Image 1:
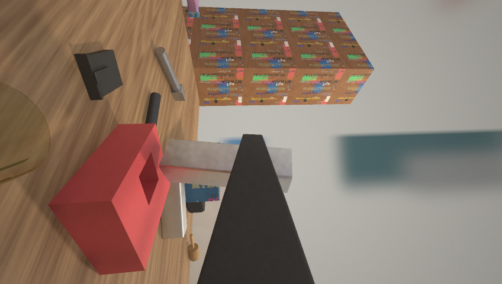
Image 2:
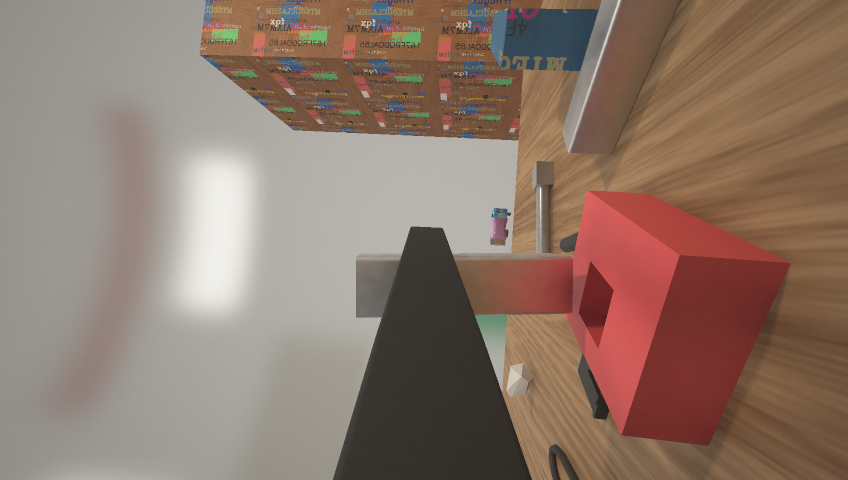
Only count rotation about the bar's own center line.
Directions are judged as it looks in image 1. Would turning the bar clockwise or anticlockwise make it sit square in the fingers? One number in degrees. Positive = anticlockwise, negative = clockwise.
-26
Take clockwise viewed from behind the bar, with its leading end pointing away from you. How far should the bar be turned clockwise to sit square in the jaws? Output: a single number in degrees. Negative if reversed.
26
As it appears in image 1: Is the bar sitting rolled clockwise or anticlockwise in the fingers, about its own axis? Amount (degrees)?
Anticlockwise, 26°
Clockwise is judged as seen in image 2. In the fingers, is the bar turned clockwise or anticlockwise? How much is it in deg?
Anticlockwise, 26°
